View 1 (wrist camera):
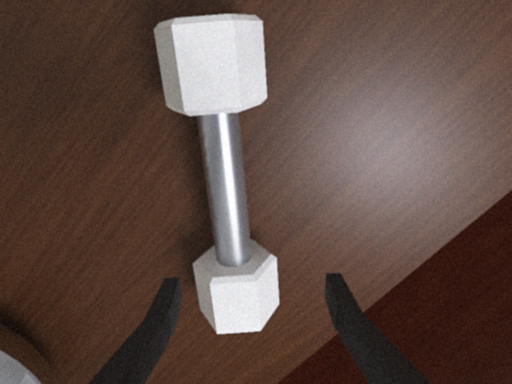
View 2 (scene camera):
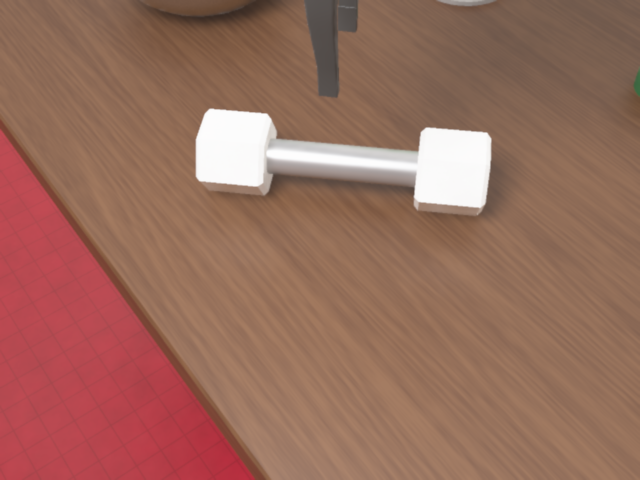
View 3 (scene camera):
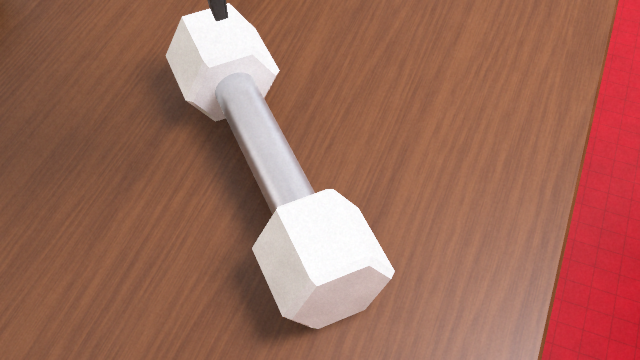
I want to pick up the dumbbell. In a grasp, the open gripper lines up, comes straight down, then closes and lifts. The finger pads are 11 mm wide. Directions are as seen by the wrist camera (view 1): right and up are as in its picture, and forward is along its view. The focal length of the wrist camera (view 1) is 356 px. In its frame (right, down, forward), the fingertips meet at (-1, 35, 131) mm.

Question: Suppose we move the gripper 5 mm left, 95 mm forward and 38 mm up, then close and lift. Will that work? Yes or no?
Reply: Yes

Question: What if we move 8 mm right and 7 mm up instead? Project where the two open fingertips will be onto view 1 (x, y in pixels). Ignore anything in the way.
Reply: (201, 269) and (345, 265)

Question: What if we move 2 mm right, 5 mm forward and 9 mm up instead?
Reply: (187, 262) and (326, 258)

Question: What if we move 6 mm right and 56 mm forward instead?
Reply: (215, 260) and (316, 257)

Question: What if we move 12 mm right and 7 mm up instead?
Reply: (213, 269) and (357, 265)

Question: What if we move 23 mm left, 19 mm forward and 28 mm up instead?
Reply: (135, 210) and (261, 206)

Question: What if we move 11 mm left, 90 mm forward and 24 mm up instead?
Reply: (193, 210) and (278, 208)

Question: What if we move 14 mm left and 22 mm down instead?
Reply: (141, 350) and (286, 346)

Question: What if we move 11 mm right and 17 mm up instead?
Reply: (210, 242) and (354, 238)
